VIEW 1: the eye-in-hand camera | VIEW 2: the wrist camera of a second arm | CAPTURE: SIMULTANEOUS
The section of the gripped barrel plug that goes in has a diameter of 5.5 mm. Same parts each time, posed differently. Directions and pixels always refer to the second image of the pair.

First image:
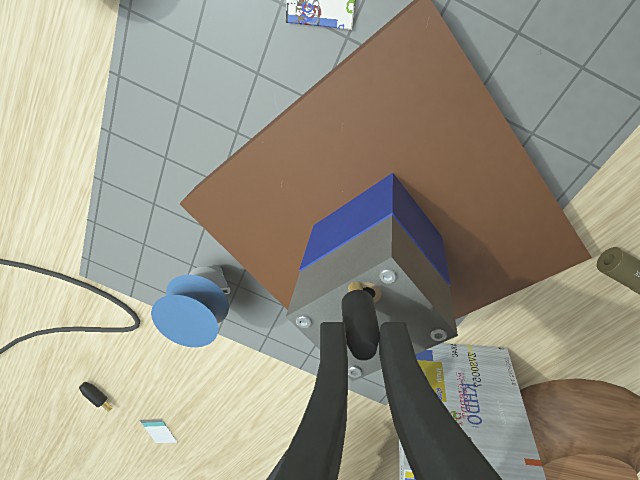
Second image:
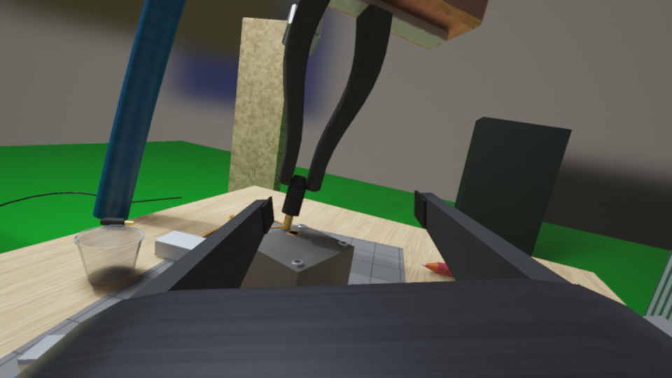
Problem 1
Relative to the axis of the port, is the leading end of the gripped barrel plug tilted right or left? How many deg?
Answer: 7° left

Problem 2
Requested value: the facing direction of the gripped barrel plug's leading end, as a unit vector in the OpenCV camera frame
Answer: [-0.27, 0.96, 0.09]

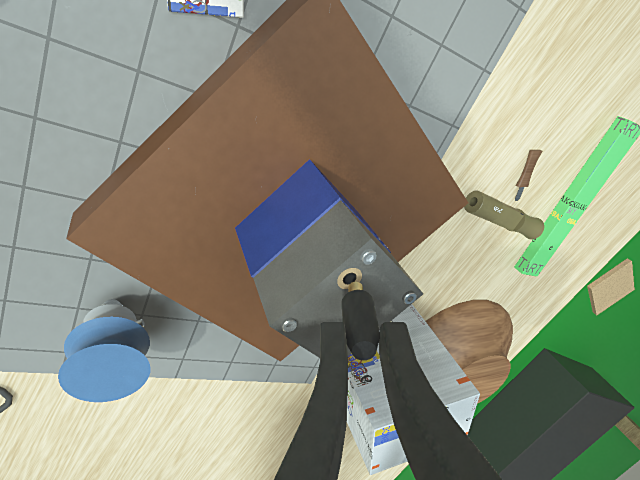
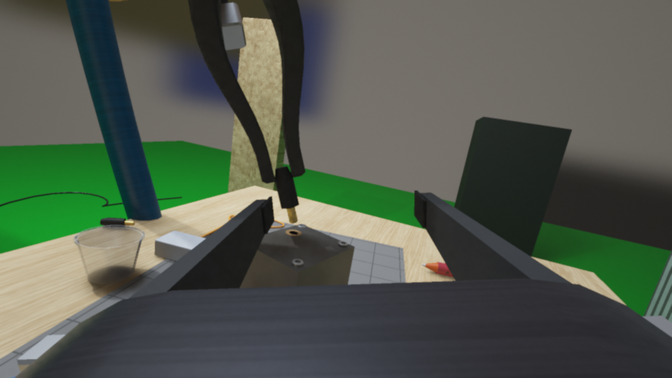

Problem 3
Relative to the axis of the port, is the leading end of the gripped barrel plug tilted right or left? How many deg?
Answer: 20° right

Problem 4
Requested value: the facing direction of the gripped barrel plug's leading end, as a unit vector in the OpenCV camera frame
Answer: [0.19, 0.96, 0.18]

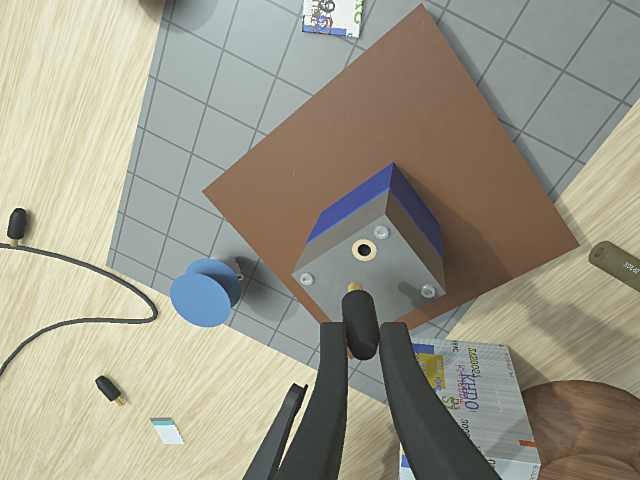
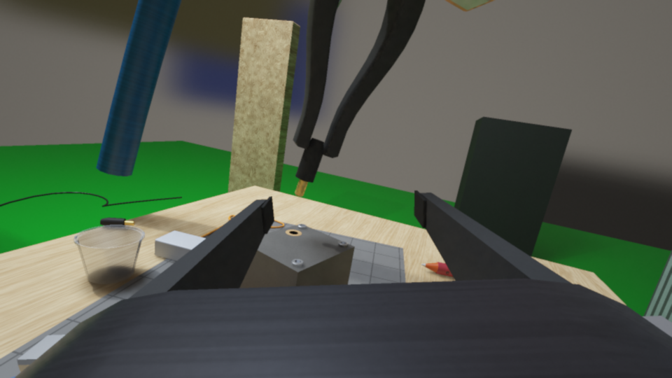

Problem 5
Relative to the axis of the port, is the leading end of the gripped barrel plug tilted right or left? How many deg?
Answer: 11° left

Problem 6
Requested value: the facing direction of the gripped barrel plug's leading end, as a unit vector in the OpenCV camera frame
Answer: [-0.34, 0.92, 0.17]

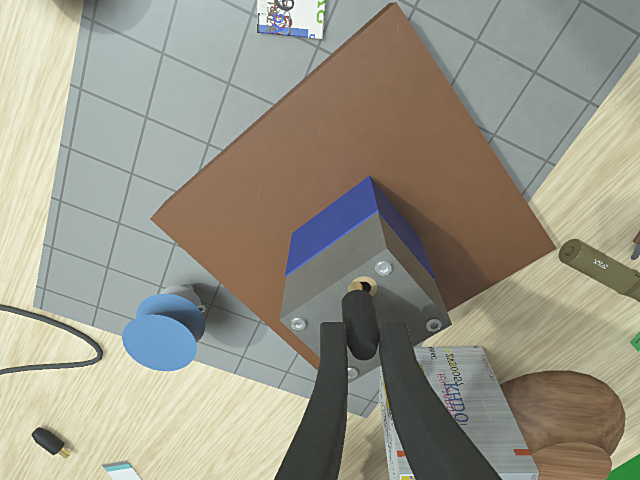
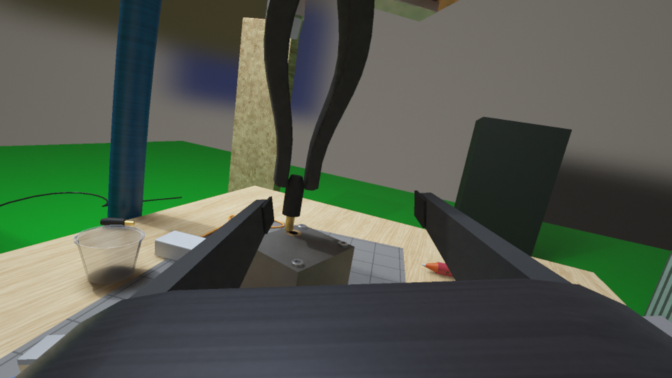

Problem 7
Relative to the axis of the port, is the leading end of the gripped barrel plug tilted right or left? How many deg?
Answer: 1° left

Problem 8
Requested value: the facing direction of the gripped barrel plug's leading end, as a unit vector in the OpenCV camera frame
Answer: [-0.17, 0.97, 0.19]

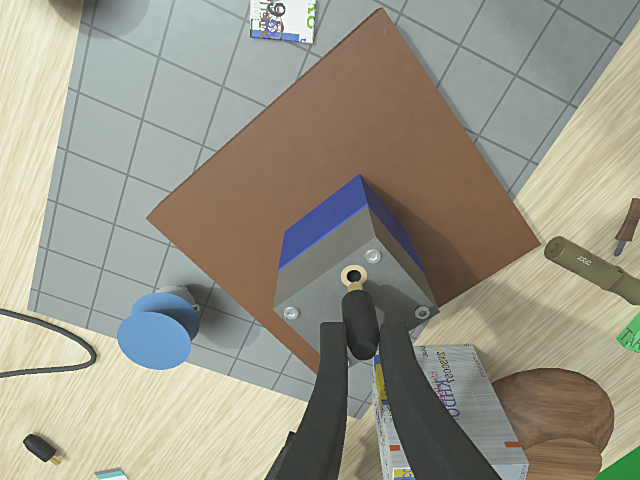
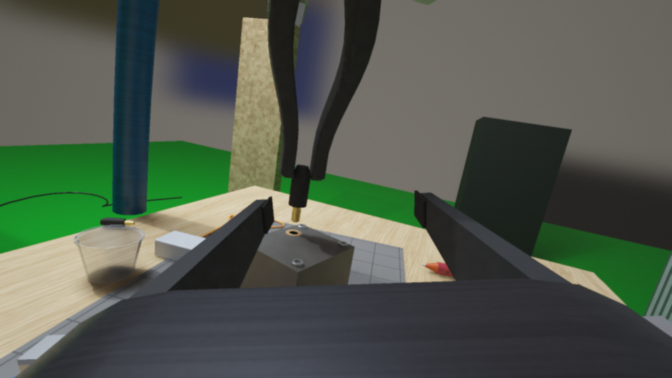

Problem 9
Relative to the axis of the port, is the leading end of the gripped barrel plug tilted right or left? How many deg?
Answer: 0°

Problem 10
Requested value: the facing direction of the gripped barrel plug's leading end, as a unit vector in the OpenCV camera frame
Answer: [-0.16, 0.96, 0.23]
